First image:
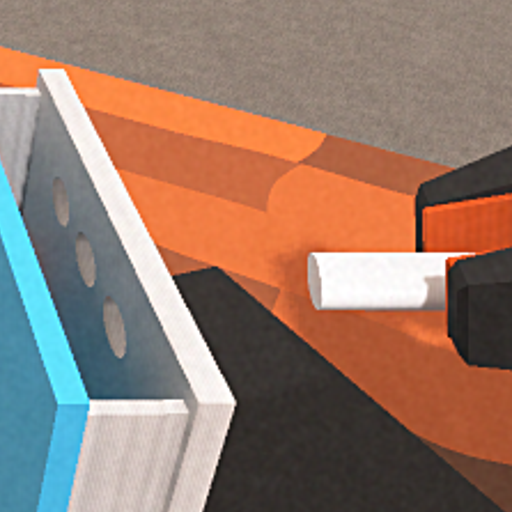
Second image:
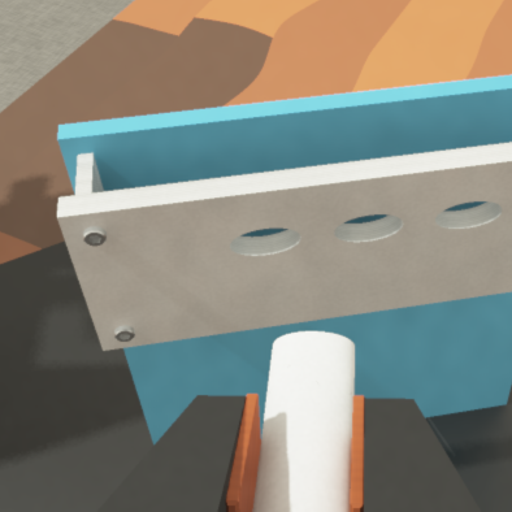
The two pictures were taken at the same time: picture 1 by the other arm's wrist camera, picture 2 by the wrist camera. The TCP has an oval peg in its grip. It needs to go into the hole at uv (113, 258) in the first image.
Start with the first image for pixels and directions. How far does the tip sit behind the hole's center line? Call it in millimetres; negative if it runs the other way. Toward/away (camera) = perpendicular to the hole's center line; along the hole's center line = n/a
-16
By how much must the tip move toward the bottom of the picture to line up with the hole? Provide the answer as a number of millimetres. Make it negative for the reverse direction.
-4
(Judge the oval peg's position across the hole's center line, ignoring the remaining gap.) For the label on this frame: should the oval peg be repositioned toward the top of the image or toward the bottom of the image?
Top
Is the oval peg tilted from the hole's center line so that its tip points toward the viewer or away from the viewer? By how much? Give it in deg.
14 degrees away
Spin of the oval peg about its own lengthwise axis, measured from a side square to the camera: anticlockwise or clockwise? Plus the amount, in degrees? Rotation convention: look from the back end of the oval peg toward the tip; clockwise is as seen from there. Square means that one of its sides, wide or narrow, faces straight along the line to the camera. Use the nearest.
34 degrees anticlockwise
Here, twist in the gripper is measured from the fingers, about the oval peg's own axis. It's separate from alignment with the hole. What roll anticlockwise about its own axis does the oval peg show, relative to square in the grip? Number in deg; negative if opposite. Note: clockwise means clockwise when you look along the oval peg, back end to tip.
0
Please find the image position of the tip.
(314, 281)
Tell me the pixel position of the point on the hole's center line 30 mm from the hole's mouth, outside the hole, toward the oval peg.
(275, 257)
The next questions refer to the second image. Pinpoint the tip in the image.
(313, 346)
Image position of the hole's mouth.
(368, 228)
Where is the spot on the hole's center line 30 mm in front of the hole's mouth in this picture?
(403, 352)
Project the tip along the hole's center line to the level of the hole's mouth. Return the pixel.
(289, 219)
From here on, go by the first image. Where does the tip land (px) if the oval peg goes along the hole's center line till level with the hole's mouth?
(142, 282)
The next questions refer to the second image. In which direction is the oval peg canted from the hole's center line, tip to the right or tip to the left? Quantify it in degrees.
11 degrees right
